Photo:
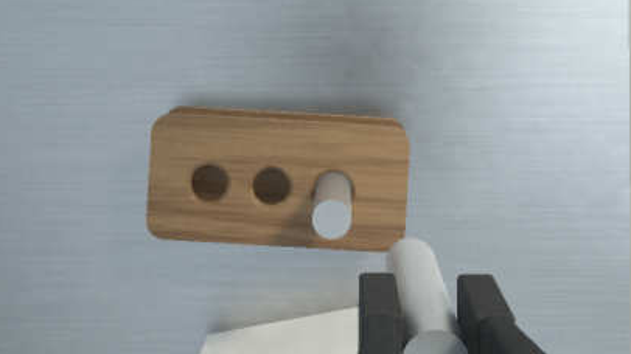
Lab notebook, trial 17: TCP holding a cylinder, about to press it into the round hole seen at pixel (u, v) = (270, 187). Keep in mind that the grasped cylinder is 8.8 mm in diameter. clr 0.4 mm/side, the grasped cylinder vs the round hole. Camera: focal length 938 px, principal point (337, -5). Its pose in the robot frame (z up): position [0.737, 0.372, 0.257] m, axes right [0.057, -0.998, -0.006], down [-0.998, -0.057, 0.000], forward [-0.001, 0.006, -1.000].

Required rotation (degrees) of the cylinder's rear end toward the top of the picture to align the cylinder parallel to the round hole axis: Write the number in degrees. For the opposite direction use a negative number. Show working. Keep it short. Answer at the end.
Tip at (410, 262)
30 mm back along its center line: (425, 322)
If it were straight, that would be at (425, 322)
The difference has a component of 0.0 px toward the bottom of the picture
At about 6.95 px/mm, that's 0.0 / 6.95 = 0.0 mm
Its rear end leans asin(0.0 / 30) = 0° that way
=> 0
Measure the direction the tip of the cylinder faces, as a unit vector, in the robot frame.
[0.00, 0.00, -1.00]
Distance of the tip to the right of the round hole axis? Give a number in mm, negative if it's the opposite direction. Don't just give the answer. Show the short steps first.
Tip at (410, 262), round hole at (270, 187)
Gap along the axis ≈ 73.8 mm
Pushed straight in, it lands at (389, 180)
Its miss has a component of 118.9 px to the right
Scale that way ≈ 3.93 px/mm
Offset = 118.9 / 3.93 = 30.3 mm
=> 30.3
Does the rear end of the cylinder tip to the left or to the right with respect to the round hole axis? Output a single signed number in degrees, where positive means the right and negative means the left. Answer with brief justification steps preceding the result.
Tip at (410, 262)
30 mm back along its center line: (425, 322)
If it were straight, that would be at (425, 322)
The difference has a component of 0.0 px to the right
At about 6.96 px/mm, that's 0.0 / 6.96 = 0.0 mm
Its rear end leans asin(0.0 / 30) = 0° that way
=> 0
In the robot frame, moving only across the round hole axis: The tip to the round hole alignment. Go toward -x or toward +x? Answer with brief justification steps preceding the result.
Move to the right ≈ -30.3 mm, along [0.06, -1.00, 0.00]
Move toward the bottom of the picture ≈ 2.0 mm, along [-1.00, -0.06, 0.00]
x: -30.3 × 0.06 + 2.0 × -1.0 = -3.8 mm
=> -x
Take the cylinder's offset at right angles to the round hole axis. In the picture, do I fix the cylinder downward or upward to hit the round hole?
Fix it downward in the picture.
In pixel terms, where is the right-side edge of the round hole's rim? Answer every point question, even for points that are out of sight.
(289, 187)
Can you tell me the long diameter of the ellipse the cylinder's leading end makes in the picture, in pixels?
50 px
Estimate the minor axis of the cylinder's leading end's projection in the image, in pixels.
49 px
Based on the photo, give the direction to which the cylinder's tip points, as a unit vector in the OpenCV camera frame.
[0.01, 0.00, 1.00]
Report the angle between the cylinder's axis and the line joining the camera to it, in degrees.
16°
